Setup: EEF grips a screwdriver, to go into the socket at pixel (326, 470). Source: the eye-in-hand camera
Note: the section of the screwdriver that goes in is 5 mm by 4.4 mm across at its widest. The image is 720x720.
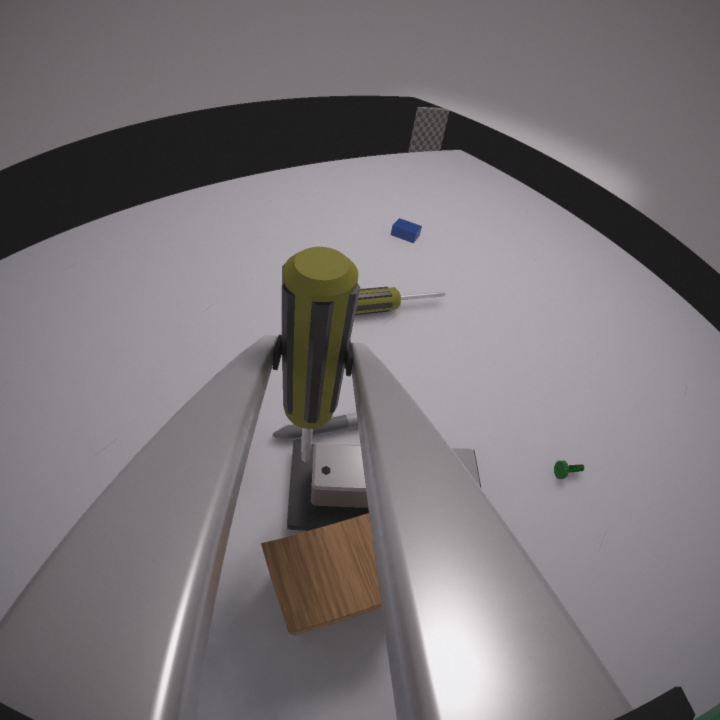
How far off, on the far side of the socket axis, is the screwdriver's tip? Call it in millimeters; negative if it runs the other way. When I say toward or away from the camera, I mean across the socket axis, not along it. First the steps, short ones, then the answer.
Leading end at (305, 458), socket at (326, 470)
Gap along the axis ≈ 11.1 mm
Pushed straight in, it lands at (305, 467)
Its miss has a component of 1.8 px further from the camera
Scale that way ≈ 1.6 px/mm
Offset = 1.8 / 1.6 = 1.1 mm
Answer: +1.1
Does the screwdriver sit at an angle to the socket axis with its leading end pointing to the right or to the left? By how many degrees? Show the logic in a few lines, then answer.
Leading end at (305, 458)
50 mm back along its center line: (308, 411)
If it were straight, that would be at (306, 406)
The difference has a component of 2.6 px to the right
At about 2.33 px/mm, that's 2.6 / 2.33 = 1.1 mm
Its back end leans asin(1.1 / 50) = 1° that way, so its leading end points to the left
Answer: 1° left
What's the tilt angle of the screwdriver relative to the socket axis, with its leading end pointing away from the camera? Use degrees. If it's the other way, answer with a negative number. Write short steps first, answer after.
Leading end at (305, 458)
50 mm back along its center line: (308, 411)
If it were straight, that would be at (306, 406)
The difference has a component of 4.8 px nearer to the camera
At about 1.94 px/mm, that's 4.8 / 1.94 = 2.5 mm
Its back end leans asin(2.5 / 50) = 3° that way, so its leading end points further from the camera
Answer: +3
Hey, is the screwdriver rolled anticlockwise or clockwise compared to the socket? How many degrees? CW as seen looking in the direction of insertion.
Unclear from this view: somewhere between 6° clockwise and 24° anticlockwise. A closer look or another angle would help.
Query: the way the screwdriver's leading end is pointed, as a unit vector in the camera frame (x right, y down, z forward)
[-0.15, 0.62, 0.77]
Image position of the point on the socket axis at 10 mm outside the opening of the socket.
(327, 462)
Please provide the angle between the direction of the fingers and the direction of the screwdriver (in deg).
62
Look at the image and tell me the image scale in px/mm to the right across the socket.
1.8
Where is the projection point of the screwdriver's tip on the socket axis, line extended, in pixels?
(327, 461)
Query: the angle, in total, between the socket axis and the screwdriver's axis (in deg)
3
